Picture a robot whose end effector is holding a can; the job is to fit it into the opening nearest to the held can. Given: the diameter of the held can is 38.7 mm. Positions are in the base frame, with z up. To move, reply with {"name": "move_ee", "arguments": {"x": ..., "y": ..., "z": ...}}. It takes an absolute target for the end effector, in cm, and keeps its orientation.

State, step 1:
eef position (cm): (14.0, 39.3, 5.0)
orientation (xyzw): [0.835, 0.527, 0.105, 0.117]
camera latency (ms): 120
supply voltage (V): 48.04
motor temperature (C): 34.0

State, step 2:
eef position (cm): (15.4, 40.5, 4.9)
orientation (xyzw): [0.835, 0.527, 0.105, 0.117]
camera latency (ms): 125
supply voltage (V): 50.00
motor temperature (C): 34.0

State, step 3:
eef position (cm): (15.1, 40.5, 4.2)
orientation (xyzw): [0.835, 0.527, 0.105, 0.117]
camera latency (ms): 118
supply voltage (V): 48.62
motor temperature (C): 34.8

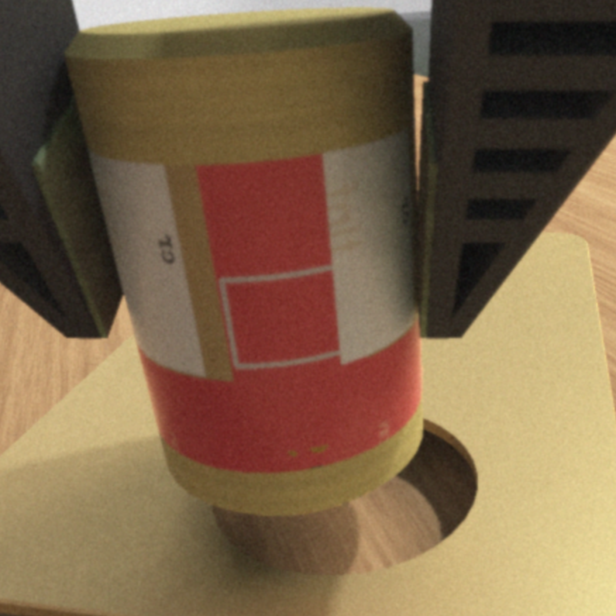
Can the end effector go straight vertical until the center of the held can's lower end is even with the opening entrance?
{"name": "move_ee", "arguments": {"x": 15.1, "y": 40.5, "z": 3.6}}

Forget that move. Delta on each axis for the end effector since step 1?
(1.1, 1.2, -0.8)
